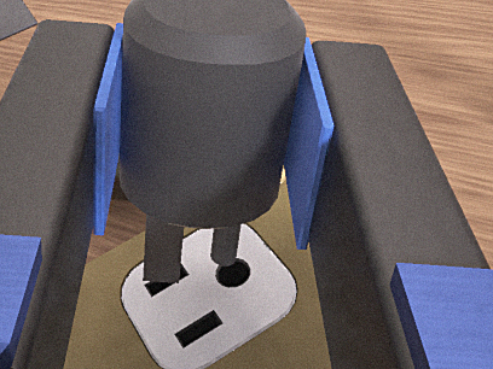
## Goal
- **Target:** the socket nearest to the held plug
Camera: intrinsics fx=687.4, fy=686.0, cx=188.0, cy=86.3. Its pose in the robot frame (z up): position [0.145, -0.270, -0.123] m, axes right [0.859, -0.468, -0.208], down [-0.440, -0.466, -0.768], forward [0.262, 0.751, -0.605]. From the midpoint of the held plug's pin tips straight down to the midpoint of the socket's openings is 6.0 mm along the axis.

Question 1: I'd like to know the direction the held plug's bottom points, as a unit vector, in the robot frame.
[-0.31, 0.02, -0.95]

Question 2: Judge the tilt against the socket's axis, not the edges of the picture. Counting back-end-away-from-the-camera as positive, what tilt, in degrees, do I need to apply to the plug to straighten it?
-3.5 degrees

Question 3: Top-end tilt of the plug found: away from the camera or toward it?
The top end is tilted 3.5° away from the camera.

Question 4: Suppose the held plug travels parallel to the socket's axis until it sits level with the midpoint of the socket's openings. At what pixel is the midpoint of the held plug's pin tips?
(197, 275)

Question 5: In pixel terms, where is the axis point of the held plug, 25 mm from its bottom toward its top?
(202, 144)

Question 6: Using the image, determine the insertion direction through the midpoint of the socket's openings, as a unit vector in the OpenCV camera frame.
[0.21, 0.77, 0.61]

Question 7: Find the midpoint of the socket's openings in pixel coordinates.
(206, 288)

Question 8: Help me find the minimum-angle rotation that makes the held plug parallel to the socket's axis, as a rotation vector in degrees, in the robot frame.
[-1, -18, 0]

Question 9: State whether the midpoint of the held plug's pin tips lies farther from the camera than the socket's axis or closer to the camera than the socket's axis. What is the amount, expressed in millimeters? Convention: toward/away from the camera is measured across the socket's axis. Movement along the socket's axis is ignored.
3.4 mm farther

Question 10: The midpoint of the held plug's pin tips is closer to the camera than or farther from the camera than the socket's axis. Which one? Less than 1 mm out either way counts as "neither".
farther

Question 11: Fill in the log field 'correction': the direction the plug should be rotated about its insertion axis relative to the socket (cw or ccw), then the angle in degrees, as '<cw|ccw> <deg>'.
ccw 29.4

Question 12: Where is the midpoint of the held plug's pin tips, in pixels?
(191, 256)

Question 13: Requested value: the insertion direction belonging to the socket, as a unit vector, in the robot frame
[0.00, 0.00, -1.00]

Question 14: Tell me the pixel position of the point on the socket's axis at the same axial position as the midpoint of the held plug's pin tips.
(199, 269)

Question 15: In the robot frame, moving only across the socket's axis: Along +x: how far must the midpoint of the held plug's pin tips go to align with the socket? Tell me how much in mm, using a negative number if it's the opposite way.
-0.1

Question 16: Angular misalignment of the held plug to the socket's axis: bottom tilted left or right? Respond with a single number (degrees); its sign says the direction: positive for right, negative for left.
-17.5

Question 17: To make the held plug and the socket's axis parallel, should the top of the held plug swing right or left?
left

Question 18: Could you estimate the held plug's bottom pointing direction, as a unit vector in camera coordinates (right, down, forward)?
[-0.07, 0.86, 0.51]
